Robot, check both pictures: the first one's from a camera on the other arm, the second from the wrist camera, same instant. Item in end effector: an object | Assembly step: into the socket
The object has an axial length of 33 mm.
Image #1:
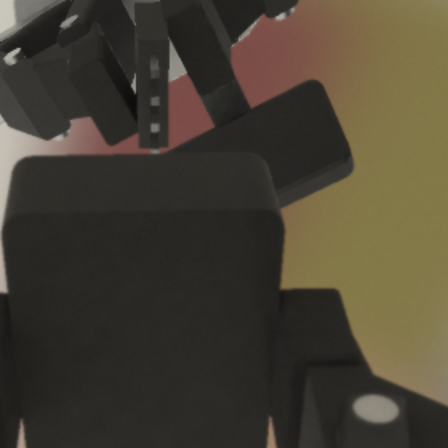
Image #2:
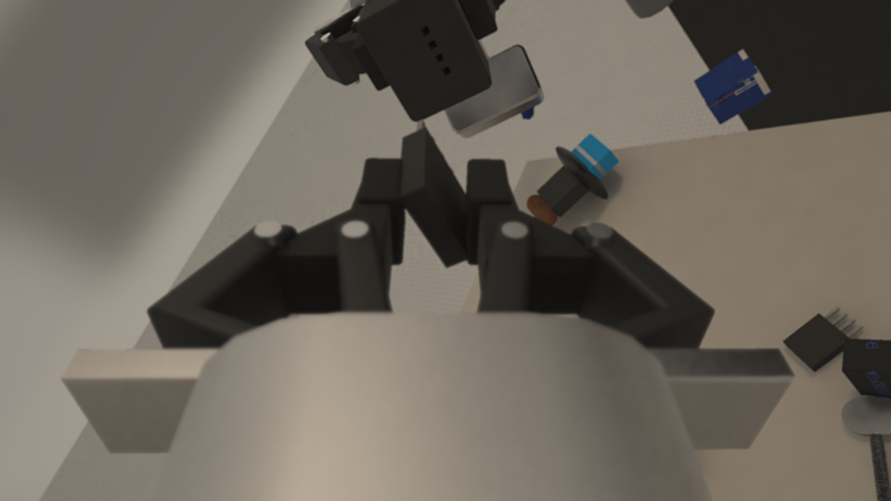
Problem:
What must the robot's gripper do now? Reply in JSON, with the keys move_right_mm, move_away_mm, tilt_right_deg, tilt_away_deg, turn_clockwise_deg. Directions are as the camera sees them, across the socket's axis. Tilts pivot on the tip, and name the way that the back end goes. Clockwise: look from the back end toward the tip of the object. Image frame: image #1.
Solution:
{"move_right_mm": -0.1, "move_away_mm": -0.3, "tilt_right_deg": 0, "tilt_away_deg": 0, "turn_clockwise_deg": 0}
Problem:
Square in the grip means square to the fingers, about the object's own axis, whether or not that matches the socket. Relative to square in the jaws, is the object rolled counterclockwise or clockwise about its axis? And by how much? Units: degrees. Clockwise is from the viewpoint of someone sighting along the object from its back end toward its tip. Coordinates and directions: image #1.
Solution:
counterclockwise, 28 degrees
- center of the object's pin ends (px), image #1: (155, 114)
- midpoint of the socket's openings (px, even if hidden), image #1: (170, 291)
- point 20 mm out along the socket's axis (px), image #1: (164, 223)
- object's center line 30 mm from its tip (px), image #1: (150, 59)
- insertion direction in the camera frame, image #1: [0.05, 0.63, -0.77]
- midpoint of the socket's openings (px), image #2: (436, 51)
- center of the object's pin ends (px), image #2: (436, 147)
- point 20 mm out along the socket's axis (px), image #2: (436, 76)
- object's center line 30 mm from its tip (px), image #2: (436, 220)
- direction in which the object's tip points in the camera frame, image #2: [-0.02, -0.64, 0.76]
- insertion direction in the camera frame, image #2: [-0.02, -0.64, 0.77]
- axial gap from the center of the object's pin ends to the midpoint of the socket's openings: 64.1 mm
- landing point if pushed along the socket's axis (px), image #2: (436, 50)
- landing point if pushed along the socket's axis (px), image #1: (171, 293)
